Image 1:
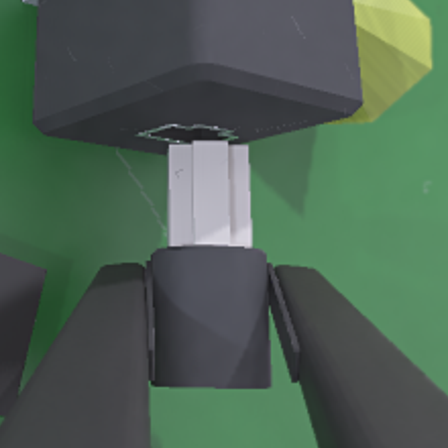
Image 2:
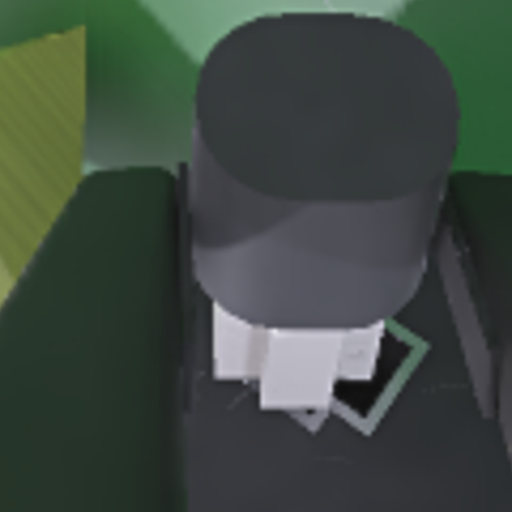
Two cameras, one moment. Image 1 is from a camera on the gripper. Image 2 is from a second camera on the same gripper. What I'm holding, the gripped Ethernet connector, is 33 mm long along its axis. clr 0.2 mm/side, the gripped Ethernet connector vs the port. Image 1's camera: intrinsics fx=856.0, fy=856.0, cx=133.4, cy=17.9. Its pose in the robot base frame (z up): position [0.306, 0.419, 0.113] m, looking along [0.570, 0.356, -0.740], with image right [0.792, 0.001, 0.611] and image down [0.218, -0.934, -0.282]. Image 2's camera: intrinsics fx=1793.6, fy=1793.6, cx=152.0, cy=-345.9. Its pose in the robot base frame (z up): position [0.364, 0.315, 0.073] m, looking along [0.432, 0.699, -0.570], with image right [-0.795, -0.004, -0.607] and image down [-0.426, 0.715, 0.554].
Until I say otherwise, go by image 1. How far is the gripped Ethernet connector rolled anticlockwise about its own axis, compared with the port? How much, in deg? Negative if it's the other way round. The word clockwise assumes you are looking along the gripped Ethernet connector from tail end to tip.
37
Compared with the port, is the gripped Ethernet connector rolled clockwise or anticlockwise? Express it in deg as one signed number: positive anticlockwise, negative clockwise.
37
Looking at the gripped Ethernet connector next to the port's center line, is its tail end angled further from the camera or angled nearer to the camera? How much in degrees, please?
Nearer, 1°
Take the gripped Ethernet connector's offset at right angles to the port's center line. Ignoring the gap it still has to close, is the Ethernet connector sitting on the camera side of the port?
Yes
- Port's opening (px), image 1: [188, 135]
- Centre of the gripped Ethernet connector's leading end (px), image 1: [206, 148]
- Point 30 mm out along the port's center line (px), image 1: [192, 346]
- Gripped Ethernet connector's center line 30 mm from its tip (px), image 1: [210, 362]
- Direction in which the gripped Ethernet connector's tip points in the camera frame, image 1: [0.01, -0.93, 0.36]
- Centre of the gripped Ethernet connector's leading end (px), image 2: [290, 336]
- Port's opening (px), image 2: [323, 336]
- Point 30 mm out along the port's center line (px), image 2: [356, 129]
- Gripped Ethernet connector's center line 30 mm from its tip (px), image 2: [323, 128]
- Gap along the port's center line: 2.1 mm
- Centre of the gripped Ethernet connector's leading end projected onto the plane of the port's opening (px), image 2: [288, 348]
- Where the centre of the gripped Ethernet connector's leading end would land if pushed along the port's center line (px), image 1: [206, 134]
